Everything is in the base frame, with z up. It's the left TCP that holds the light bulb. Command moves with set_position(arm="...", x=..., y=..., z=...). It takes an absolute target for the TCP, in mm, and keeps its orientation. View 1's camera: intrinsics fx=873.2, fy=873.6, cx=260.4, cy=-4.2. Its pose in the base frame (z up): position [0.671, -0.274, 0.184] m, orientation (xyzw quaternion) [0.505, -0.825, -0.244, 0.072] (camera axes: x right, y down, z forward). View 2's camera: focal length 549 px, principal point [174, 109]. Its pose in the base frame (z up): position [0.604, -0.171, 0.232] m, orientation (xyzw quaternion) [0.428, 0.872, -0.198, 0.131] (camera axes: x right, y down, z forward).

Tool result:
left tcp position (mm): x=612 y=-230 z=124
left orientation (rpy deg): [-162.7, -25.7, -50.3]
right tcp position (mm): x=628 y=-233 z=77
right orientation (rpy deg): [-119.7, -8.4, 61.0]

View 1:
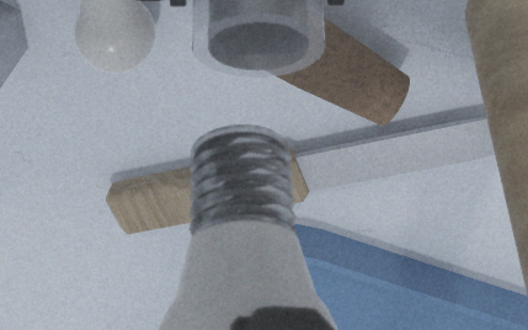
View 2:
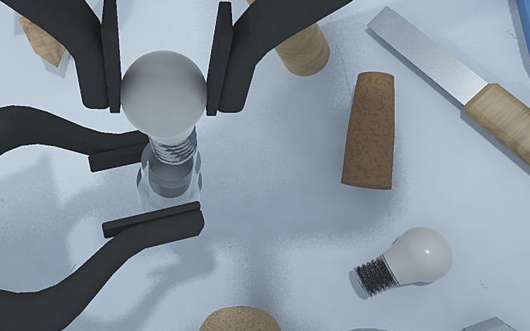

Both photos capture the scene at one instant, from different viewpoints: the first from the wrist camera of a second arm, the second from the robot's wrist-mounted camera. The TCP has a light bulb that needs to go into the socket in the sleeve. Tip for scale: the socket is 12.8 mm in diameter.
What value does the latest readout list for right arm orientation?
[-119.7, -8.4, 61.0]
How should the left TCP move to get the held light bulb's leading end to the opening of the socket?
set_position(arm="left", x=617, y=-234, z=112)
